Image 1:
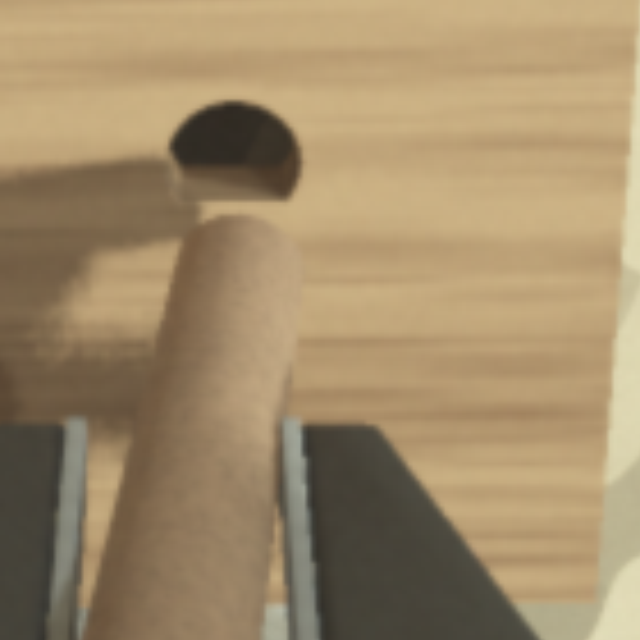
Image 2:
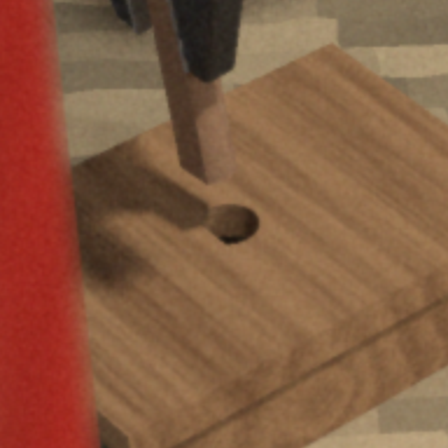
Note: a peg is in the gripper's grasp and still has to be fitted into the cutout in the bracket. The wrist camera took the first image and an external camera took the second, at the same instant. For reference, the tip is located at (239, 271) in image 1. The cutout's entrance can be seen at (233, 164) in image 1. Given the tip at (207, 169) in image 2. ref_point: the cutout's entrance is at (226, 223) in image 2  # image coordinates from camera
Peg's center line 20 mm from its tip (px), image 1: (210, 433)
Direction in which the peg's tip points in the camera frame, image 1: [0.12, -0.35, 0.93]
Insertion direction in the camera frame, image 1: [0.00, -0.33, 0.94]
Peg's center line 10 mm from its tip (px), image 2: (197, 114)
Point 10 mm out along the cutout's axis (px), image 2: (222, 173)
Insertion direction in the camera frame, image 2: [-0.04, 0.70, 0.71]
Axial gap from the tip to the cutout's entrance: 12.1 mm
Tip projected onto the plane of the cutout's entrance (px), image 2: (213, 231)
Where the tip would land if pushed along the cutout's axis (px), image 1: (235, 196)

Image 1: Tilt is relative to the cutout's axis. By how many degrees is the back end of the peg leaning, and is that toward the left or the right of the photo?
7°, toward the left.

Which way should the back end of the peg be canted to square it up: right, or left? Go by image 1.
It should be canted right.

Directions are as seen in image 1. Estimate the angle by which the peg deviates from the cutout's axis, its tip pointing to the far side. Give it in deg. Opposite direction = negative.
-1

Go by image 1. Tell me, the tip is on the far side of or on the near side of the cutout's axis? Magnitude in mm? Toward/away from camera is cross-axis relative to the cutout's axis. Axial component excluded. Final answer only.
2.7 mm to the far side

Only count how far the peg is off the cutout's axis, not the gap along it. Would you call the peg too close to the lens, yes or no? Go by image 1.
No

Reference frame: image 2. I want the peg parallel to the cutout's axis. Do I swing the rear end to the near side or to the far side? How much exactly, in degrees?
5° to the near side

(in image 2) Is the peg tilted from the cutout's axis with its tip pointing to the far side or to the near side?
Near side
